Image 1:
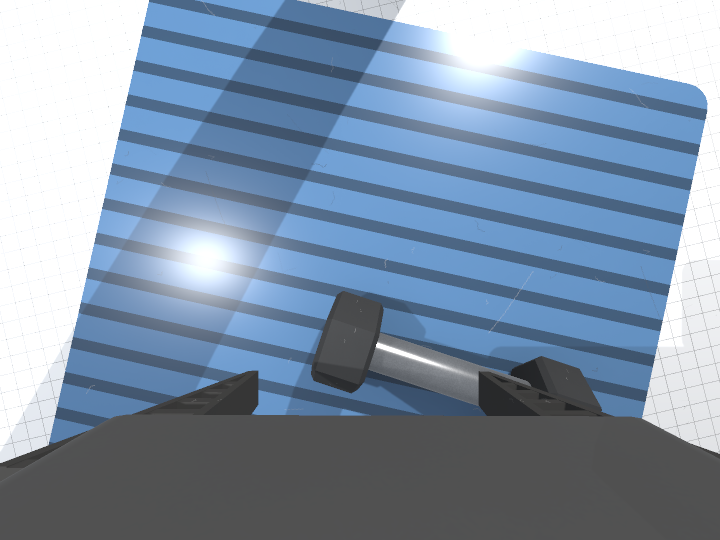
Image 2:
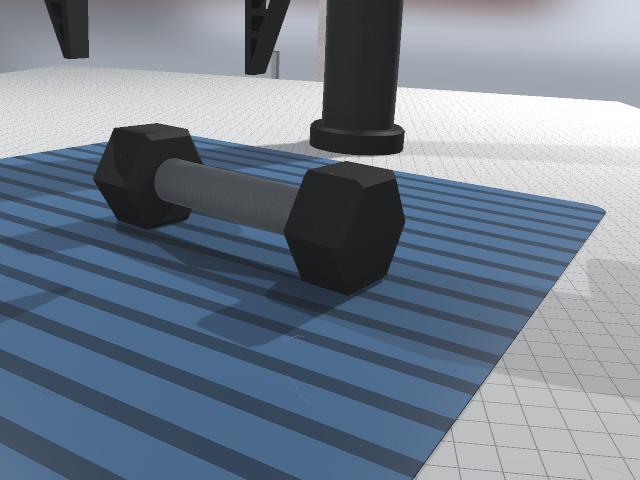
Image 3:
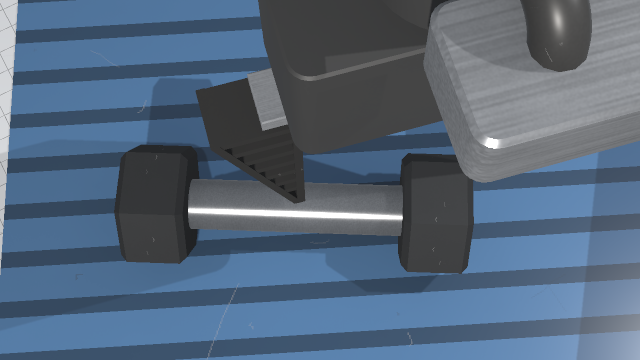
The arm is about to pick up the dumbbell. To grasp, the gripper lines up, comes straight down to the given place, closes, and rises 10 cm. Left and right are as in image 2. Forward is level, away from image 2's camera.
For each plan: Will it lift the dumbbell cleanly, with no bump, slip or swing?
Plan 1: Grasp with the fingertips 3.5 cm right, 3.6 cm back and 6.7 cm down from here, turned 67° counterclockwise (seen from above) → Yes.
